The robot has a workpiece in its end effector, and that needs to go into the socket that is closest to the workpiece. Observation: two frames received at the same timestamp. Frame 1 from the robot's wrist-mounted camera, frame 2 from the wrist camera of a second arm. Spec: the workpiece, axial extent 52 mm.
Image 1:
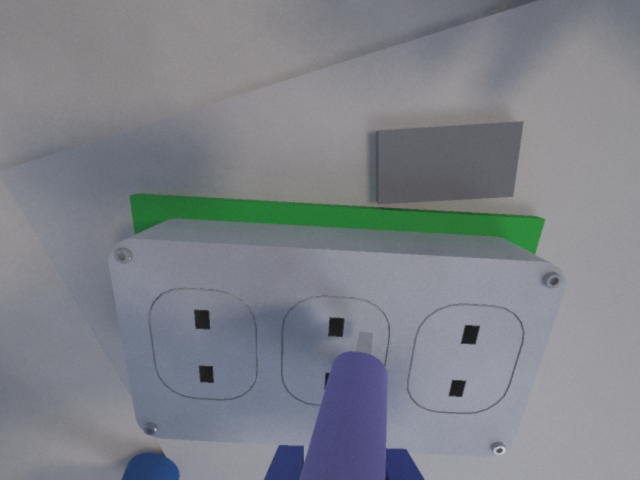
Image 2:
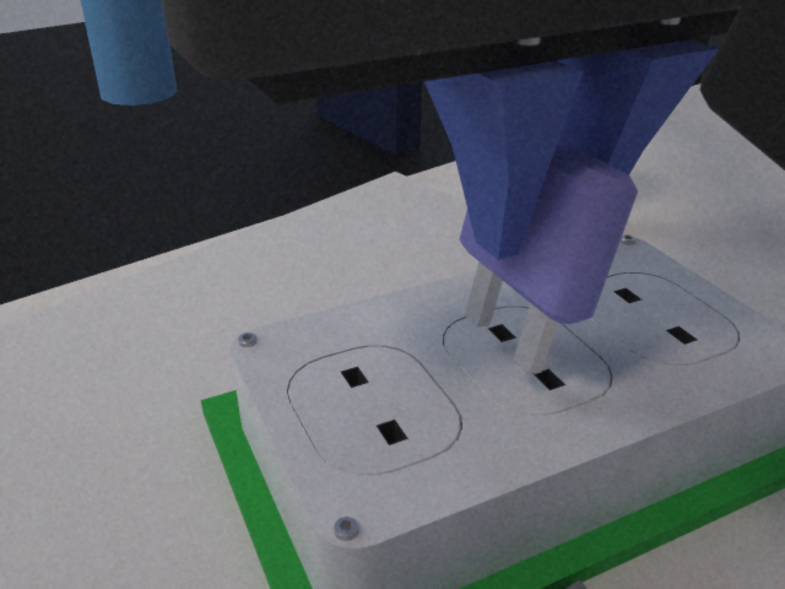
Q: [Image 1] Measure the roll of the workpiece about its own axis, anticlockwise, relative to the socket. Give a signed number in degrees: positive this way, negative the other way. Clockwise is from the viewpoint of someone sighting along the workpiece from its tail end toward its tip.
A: 2
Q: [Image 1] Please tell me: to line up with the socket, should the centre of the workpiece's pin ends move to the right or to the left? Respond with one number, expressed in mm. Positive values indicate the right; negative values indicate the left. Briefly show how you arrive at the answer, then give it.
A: Tip at (363, 369), socket at (334, 355)
Gap along the axis ≈ 7.4 mm
Pushed straight in, it lands at (360, 354)
Its miss has a component of 26.6 px to the right
Scale that way ≈ 2.96 px/mm
Offset = 26.6 / 2.96 = 9.0 mm
=> -9.0
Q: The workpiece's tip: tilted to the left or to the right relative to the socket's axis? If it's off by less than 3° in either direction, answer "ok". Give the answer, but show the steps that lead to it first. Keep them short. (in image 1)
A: Tip at (363, 369)
30 mm back along its center line: (349, 466)
If it were straight, that would be at (380, 469)
The difference has a component of 30.1 px to the left
At about 4.6 px/mm, that's 30.1 / 4.6 = 6.5 mm
Its tail end leans asin(6.5 / 30) = 13° that way, so its tip points to the right
=> Right
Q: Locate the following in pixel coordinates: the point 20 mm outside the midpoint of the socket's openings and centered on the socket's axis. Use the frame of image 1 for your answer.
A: (336, 404)
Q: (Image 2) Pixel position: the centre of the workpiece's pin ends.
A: (500, 343)
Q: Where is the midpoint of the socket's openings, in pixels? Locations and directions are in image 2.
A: (524, 355)
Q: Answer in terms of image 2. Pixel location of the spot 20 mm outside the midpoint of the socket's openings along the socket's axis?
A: (532, 291)
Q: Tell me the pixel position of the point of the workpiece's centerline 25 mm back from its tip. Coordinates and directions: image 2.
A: (527, 254)
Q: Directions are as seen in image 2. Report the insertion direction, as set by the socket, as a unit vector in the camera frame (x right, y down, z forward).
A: [0.00, 0.84, 0.54]
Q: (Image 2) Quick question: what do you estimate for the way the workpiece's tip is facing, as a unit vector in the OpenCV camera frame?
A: [-0.19, 0.88, 0.44]
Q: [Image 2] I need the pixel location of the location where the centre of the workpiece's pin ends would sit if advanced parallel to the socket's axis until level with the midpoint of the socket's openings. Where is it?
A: (498, 366)
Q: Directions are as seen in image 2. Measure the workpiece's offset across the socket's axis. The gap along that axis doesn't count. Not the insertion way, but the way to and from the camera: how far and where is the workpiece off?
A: 6.3 mm too close to the camera
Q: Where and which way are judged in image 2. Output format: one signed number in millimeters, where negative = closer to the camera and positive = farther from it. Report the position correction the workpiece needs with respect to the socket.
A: 6.3
